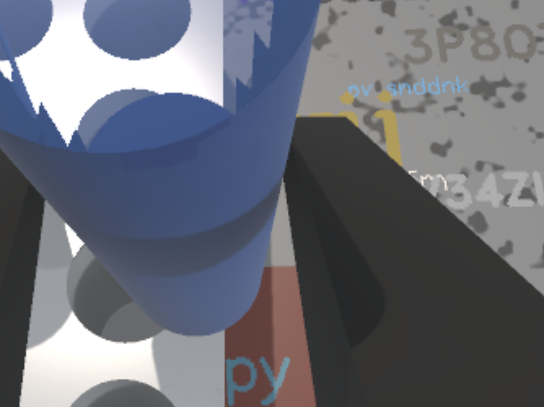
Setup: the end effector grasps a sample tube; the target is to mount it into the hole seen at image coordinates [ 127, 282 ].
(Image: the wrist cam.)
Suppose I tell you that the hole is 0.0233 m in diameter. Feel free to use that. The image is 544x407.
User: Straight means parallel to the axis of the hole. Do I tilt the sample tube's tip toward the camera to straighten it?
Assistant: Yes.
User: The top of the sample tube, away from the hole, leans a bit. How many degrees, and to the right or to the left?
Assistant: 2° to the left
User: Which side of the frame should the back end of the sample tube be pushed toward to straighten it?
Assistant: Right
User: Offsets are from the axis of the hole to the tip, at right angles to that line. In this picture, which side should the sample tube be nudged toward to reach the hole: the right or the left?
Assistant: It should be nudged toward the left.
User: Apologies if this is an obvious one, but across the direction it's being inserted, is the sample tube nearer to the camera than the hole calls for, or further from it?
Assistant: nearer
